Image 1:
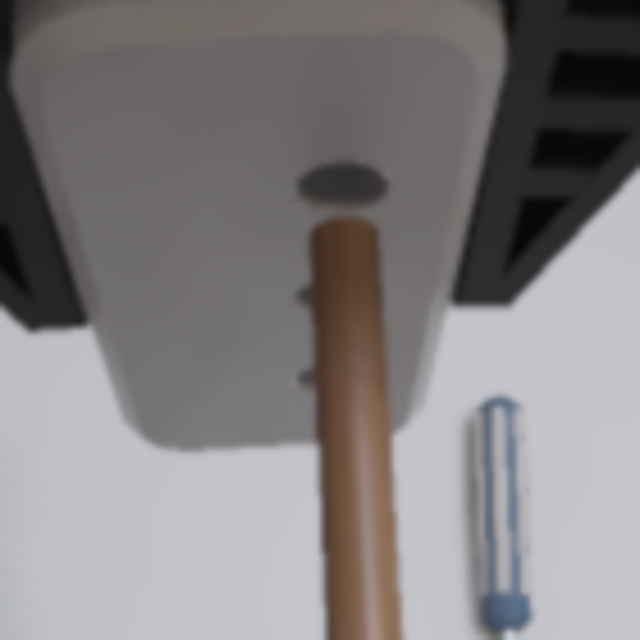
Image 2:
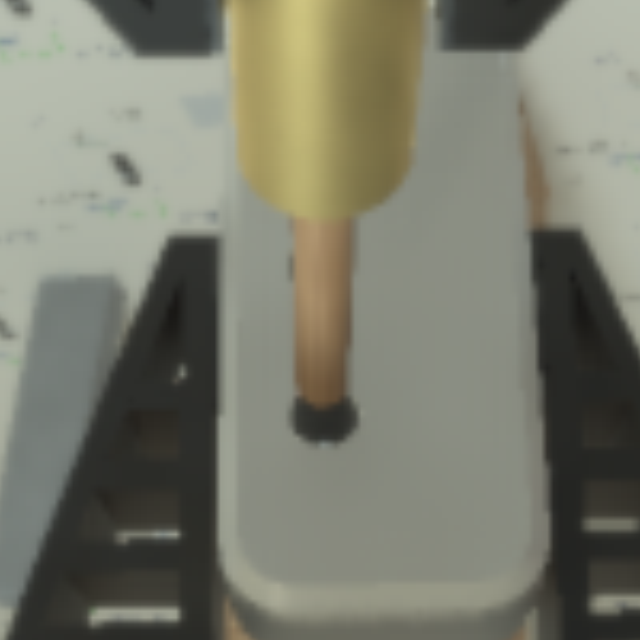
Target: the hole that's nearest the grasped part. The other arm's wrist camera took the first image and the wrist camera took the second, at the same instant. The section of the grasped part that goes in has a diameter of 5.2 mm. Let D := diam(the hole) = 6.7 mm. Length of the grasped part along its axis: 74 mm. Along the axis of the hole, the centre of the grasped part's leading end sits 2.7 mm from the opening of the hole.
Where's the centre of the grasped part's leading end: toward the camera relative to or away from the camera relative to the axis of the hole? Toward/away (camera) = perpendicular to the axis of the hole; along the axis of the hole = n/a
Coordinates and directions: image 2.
away
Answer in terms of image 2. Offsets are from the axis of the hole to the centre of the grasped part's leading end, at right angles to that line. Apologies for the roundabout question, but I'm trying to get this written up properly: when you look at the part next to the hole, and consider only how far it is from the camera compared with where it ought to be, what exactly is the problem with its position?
It's too far from the camera
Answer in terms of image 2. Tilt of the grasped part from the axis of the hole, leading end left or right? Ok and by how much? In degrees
left, 1°
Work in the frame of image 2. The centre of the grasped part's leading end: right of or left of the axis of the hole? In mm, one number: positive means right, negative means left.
-0.1
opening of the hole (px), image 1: [341, 189]
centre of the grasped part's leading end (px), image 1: [344, 235]
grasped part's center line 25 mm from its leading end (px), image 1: [360, 558]
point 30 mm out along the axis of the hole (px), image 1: [370, 583]
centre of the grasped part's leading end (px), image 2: [322, 382]
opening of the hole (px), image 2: [324, 414]
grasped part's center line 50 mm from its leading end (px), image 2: [326, 74]
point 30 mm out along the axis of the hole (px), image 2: [319, 259]
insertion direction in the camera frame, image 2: [-0.05, 0.31, 0.95]
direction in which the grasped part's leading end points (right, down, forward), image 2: [-0.07, 0.31, 0.95]
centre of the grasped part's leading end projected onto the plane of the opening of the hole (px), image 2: [322, 394]
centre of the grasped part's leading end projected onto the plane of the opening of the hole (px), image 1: [341, 205]
